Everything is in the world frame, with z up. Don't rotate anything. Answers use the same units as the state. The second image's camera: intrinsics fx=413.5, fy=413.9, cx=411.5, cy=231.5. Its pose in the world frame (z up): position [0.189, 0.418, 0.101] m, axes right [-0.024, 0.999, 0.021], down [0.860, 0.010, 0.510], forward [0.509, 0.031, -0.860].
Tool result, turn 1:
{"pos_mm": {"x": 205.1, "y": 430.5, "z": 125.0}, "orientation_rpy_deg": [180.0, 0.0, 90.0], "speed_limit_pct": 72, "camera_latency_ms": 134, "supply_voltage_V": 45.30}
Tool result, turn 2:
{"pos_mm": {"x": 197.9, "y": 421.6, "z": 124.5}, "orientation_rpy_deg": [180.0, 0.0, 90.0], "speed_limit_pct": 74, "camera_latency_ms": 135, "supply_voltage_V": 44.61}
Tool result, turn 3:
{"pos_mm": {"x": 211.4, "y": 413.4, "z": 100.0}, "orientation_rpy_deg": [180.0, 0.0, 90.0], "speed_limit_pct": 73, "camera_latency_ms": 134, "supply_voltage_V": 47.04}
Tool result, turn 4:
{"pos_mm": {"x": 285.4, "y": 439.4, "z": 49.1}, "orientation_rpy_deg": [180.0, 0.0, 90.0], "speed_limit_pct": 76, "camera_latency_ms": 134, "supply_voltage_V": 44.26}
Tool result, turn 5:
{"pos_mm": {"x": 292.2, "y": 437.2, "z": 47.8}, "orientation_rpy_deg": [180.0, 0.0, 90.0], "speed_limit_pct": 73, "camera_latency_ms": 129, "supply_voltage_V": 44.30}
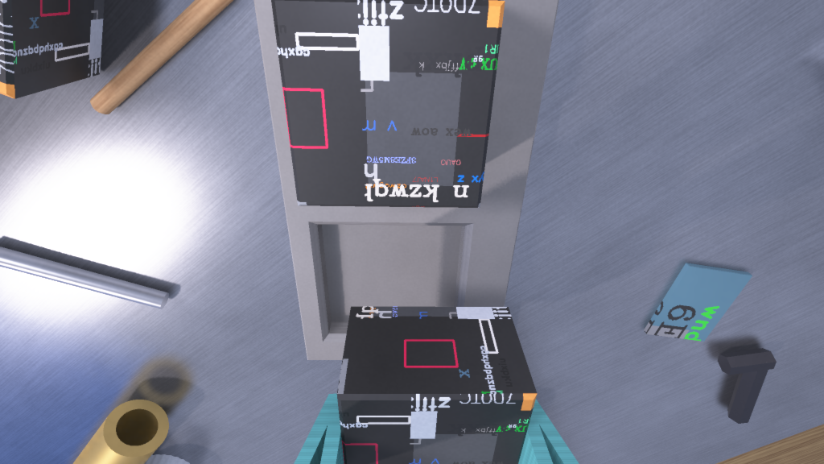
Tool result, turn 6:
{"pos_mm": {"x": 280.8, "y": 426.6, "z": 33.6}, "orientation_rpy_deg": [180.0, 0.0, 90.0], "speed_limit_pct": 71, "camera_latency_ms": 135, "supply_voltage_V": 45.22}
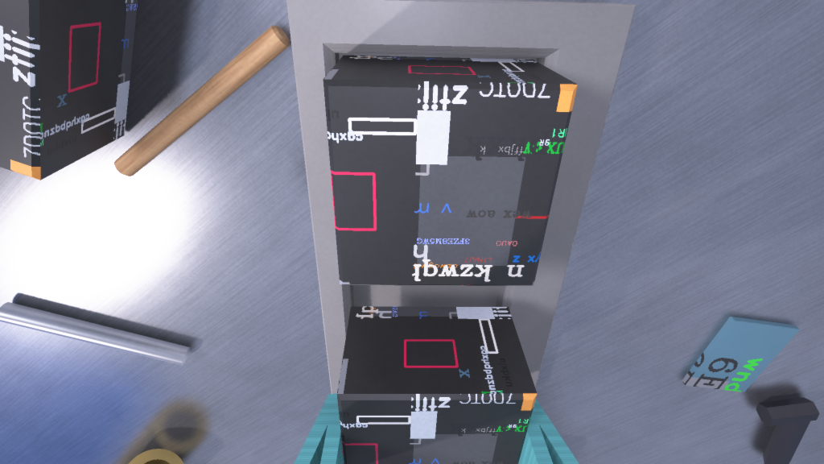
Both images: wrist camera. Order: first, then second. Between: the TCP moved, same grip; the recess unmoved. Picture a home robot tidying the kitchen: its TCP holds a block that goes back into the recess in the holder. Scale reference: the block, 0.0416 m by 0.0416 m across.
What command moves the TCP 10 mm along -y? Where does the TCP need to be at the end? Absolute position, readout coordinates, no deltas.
{"x": 280.8, "y": 416.6, "z": 33.6}
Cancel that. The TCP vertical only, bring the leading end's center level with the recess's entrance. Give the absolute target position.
{"x": 280.8, "y": 426.6, "z": 27.8}
